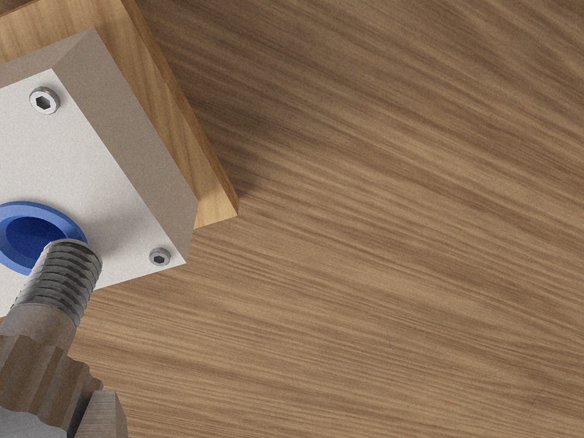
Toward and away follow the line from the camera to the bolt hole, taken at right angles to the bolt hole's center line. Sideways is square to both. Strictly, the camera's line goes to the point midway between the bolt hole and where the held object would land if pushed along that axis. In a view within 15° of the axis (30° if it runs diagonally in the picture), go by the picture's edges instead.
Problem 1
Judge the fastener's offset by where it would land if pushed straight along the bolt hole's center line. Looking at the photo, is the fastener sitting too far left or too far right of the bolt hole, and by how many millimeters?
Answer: Too far right, 10.5 mm
